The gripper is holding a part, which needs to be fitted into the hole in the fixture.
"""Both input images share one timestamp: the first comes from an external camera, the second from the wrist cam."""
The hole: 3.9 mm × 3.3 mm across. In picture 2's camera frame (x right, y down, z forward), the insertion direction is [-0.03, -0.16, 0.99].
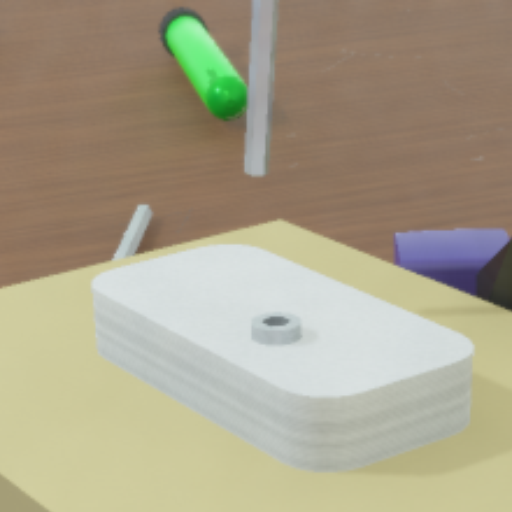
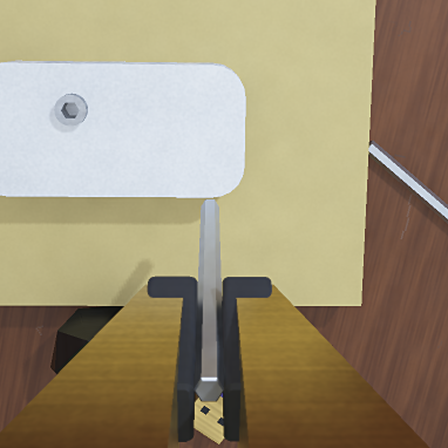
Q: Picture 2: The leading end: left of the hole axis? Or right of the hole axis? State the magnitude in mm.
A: right, 29 mm

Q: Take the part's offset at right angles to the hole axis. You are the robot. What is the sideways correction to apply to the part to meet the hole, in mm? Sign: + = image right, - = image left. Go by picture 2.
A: -29 mm

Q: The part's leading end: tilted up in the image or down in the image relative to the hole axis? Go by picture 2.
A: up

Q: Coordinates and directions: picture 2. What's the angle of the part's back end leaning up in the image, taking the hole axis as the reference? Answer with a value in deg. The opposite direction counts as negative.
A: -6

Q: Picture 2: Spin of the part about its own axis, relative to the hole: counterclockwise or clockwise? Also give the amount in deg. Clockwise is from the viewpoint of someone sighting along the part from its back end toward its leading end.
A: 0 degrees

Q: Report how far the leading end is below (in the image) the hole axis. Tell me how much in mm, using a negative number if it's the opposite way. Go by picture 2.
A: 18

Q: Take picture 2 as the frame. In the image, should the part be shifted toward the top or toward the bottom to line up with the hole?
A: Toward the top
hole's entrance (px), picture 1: (276, 321)
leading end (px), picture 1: (256, 173)
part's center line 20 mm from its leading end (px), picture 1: (264, 29)
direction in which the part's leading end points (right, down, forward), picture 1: [-0.05, 0.90, 0.44]
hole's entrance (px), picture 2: (70, 110)
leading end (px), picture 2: (210, 206)
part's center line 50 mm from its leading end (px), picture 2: (209, 349)
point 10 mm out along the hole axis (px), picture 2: (59, 116)
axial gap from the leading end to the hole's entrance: 10 mm
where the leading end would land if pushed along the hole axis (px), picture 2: (210, 194)
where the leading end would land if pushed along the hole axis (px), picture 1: (257, 238)
